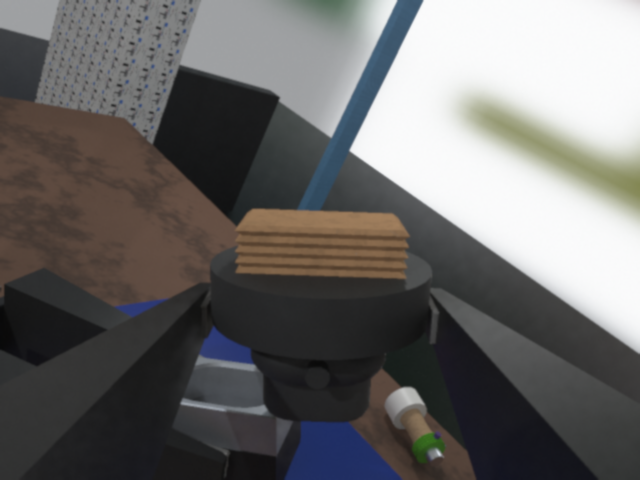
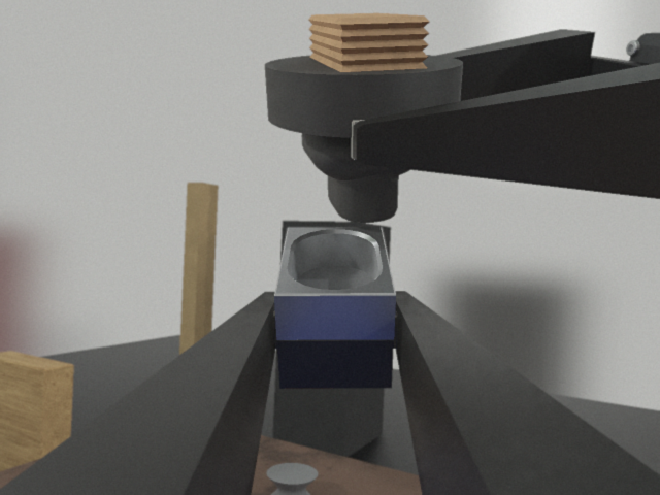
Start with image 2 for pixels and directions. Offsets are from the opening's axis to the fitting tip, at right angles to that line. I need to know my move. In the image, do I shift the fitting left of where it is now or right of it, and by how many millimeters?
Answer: Left of it, 7 mm
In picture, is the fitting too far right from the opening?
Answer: Yes
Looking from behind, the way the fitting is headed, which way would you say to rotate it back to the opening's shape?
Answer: Clockwise.
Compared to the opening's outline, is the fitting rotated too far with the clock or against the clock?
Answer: against
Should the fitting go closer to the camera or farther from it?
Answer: Closer
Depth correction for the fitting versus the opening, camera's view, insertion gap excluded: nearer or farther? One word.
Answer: nearer
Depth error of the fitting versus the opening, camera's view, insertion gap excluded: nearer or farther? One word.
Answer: farther
